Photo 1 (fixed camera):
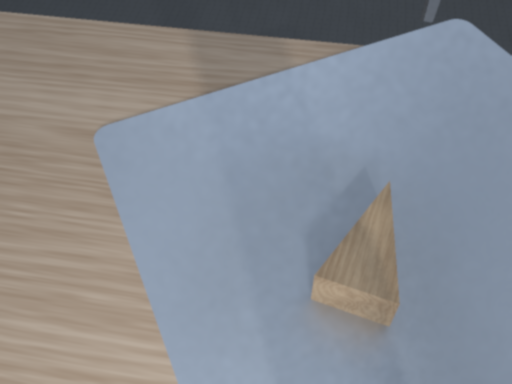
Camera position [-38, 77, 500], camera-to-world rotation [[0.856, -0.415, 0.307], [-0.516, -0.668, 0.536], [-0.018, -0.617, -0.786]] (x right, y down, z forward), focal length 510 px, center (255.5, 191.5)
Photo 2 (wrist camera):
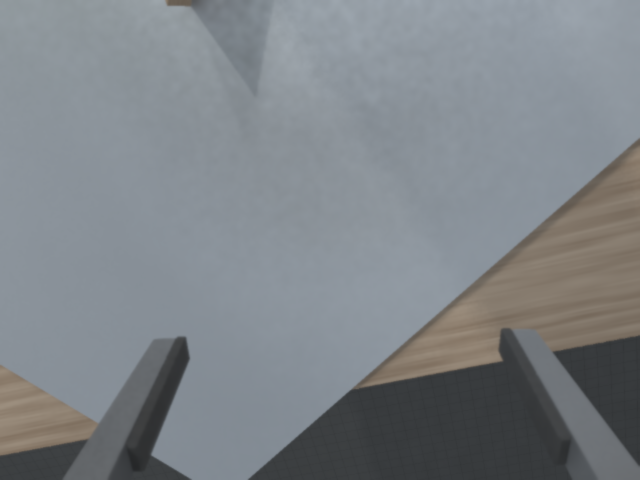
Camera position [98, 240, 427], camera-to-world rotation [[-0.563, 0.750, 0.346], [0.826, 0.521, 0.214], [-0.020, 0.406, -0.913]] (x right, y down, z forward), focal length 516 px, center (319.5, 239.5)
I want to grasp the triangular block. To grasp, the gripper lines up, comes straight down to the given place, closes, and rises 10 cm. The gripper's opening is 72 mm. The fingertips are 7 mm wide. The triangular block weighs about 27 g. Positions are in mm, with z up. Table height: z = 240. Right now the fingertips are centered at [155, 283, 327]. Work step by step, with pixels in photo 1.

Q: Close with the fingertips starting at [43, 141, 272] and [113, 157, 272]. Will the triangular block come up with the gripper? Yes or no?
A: Open fingertips: [343, 328] and [431, 237]
Their height above the table: 32 mm
Way in: clear.
Between the pads: nothing. They close 5 mm short of it.
Answer: No
